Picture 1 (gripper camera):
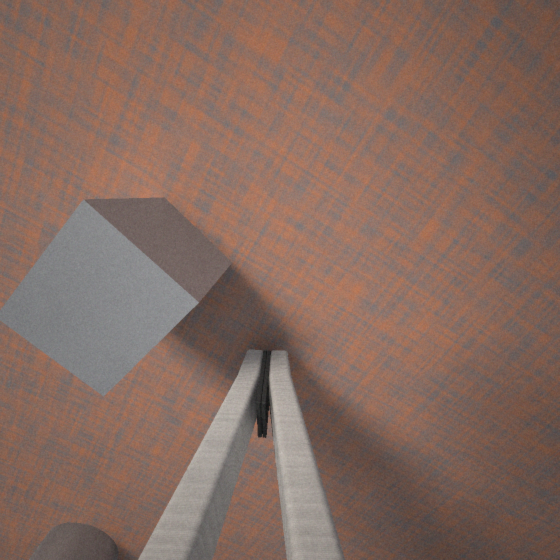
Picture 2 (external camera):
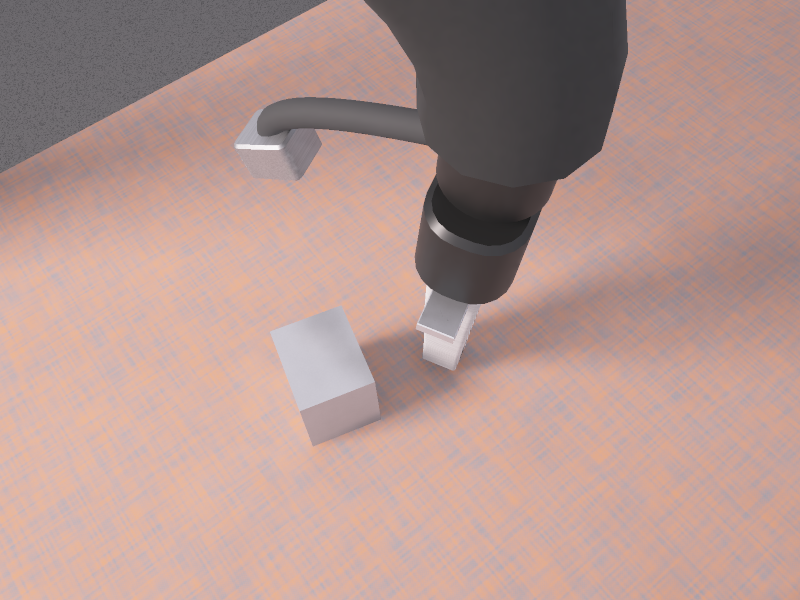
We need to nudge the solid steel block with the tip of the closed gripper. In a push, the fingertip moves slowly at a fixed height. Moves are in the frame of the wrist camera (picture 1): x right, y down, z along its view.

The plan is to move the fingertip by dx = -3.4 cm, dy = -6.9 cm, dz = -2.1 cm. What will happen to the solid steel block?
It slides, and turns counterclockwise by about 45° (seen from above).

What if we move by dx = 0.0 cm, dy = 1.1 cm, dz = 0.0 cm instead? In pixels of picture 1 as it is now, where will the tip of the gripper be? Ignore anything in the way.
(267, 386)

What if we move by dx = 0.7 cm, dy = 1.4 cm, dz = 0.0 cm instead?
(281, 392)

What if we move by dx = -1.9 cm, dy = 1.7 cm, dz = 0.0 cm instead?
(232, 398)
